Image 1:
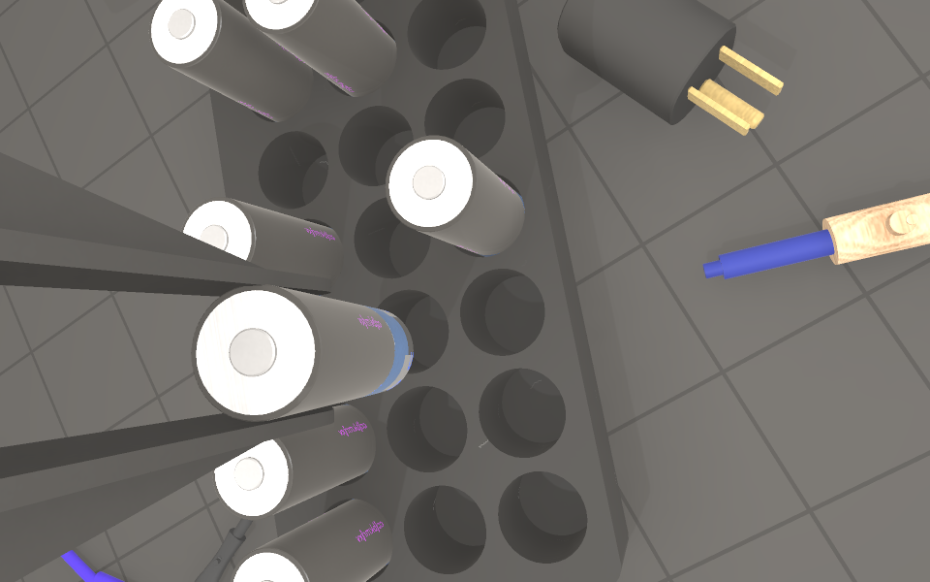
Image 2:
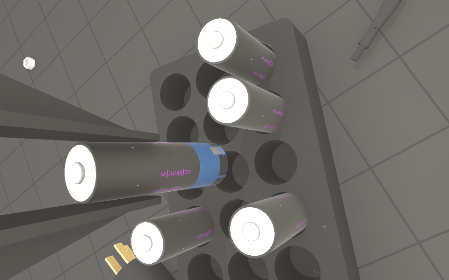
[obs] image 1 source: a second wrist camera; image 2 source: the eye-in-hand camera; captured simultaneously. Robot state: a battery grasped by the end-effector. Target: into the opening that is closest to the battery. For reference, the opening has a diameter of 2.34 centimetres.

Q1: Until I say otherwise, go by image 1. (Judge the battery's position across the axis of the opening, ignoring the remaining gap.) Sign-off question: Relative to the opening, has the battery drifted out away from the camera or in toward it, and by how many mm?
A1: Out away from the camera, 1 mm

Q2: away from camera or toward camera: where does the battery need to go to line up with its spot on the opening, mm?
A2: toward camera, 1 mm

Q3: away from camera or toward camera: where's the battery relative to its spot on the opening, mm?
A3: away from camera, 1 mm

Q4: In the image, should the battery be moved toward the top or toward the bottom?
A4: Top

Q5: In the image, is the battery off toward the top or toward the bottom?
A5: Bottom

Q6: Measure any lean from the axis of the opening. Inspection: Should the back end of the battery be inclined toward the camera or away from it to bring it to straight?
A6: The back end should be inclined 9° away from the camera.

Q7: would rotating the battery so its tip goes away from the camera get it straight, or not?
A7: no
